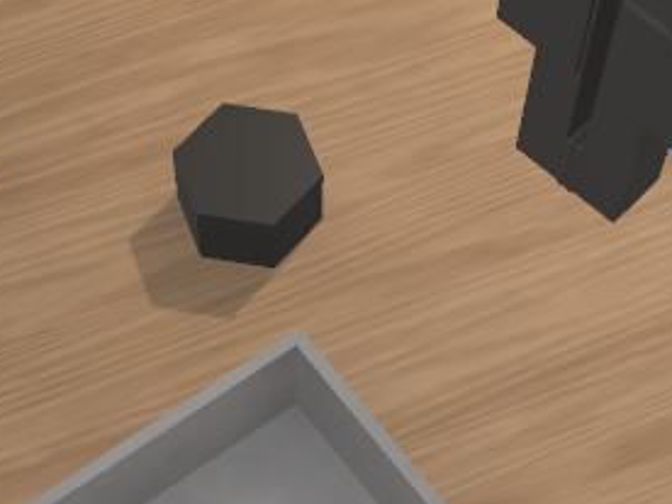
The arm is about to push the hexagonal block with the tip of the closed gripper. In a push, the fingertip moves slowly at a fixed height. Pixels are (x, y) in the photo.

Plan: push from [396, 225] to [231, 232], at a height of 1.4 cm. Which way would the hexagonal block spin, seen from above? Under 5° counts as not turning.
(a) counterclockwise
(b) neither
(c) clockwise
c
